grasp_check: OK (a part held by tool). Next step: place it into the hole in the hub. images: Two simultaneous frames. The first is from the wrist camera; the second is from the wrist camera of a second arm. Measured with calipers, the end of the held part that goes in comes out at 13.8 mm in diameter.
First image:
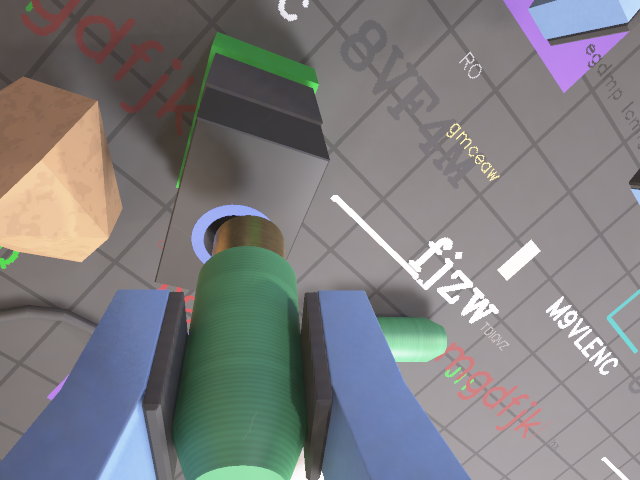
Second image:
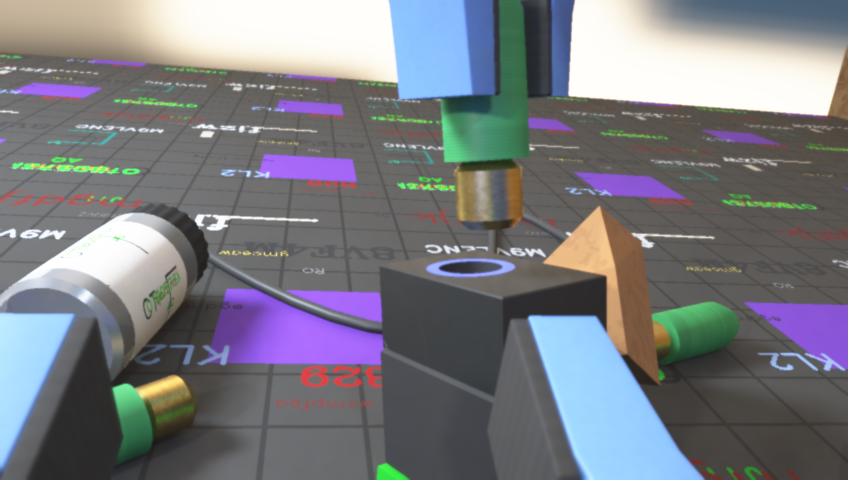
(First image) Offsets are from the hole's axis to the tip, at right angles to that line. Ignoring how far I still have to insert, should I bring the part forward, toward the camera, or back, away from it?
I should bring it back.
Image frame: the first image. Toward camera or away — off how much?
8 mm toward the camera.
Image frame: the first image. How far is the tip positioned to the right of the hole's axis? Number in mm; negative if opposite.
3
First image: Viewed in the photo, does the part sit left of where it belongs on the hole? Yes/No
No
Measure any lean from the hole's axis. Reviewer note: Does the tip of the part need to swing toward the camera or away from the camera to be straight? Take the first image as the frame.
The tip needs to swing 2.3° away from the camera.
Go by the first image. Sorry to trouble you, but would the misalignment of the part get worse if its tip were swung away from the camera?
No
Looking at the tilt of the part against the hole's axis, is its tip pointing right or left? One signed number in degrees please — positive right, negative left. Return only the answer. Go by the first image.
0.0
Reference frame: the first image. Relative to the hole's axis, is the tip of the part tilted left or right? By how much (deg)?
0.0 degrees
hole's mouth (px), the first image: (235, 241)
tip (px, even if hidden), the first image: (249, 237)
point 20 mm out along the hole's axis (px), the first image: (230, 300)
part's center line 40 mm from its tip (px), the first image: (242, 415)
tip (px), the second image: (490, 227)
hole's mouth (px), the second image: (470, 267)
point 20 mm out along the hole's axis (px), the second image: (468, 176)
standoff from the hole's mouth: 10 mm
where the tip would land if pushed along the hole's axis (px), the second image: (491, 273)
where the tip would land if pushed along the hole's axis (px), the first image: (250, 212)
